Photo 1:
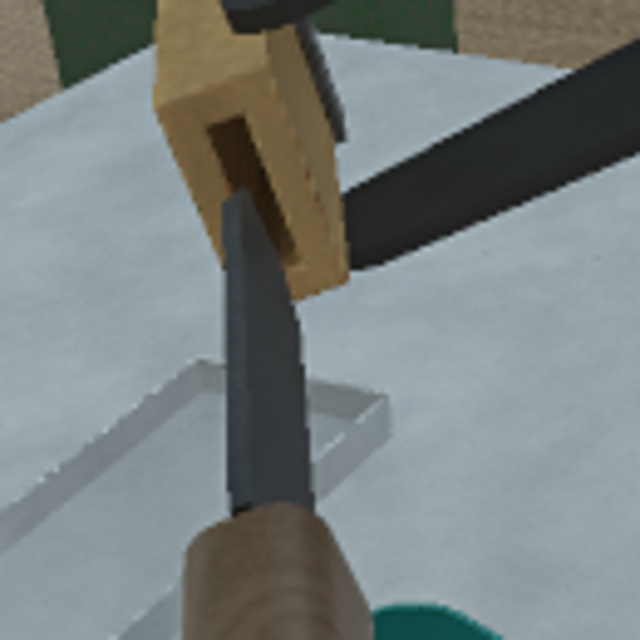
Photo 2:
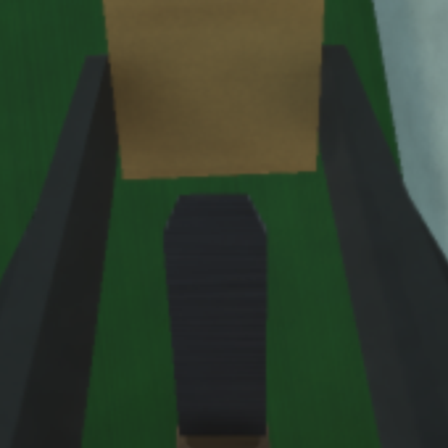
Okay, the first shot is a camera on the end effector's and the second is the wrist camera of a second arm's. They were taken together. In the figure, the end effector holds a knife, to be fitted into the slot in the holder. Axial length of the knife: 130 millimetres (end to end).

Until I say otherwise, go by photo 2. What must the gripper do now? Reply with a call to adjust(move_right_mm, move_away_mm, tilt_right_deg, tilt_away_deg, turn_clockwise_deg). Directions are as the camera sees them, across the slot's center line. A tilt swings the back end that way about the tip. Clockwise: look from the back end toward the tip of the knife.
adjust(0.8, 0.7, 0, 0, 2)
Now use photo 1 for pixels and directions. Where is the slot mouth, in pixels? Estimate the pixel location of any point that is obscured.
(255, 200)
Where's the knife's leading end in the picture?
(260, 230)
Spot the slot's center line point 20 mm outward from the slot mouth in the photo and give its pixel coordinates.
(259, 290)
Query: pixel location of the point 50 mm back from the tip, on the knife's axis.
(274, 500)
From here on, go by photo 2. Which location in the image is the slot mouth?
(216, 148)
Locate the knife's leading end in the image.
(213, 196)
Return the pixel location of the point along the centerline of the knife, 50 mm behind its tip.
(220, 394)
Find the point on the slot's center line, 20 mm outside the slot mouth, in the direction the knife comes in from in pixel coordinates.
(219, 243)
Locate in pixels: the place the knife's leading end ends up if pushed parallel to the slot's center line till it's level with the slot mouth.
(211, 151)
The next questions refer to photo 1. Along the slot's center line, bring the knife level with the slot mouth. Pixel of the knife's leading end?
(258, 192)
